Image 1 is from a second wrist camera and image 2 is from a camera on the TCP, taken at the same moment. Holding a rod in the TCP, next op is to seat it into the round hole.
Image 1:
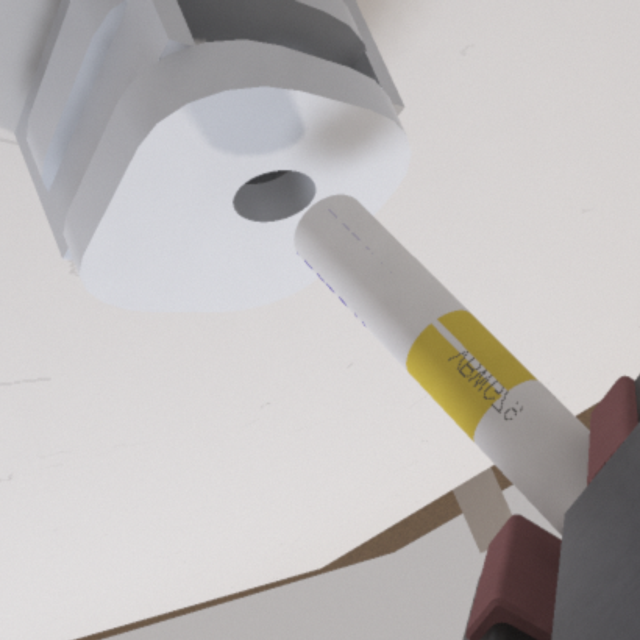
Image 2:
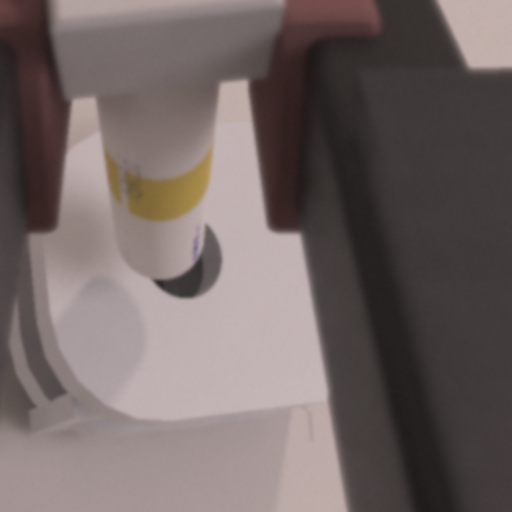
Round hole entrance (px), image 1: (275, 197)
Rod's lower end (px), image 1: (330, 230)
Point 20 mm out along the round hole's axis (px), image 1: (331, 325)
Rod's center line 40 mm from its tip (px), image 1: (534, 439)
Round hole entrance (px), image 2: (182, 254)
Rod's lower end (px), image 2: (159, 235)
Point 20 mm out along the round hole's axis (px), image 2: (247, 212)
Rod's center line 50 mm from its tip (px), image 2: (156, 55)
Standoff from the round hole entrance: 10 mm
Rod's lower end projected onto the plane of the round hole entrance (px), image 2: (132, 254)
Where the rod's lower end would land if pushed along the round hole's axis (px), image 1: (301, 164)
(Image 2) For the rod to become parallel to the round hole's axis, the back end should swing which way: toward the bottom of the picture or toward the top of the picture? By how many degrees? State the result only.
Down, 1°
